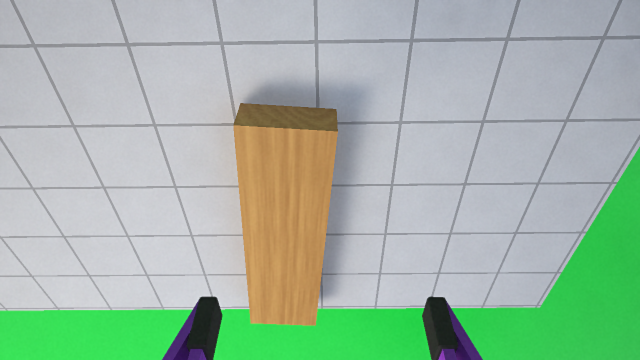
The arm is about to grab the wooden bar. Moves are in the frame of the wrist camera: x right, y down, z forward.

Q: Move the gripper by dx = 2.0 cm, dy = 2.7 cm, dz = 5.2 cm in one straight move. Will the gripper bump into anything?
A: No.

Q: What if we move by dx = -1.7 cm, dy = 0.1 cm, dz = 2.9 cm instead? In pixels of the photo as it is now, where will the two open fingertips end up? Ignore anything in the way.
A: (194, 283) and (359, 283)

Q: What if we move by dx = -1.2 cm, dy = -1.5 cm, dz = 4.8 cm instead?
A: (219, 235) and (366, 235)

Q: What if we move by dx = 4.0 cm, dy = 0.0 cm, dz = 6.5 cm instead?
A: (339, 261) and (472, 261)

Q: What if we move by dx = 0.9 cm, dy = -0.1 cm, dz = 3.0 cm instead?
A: (263, 279) and (426, 279)
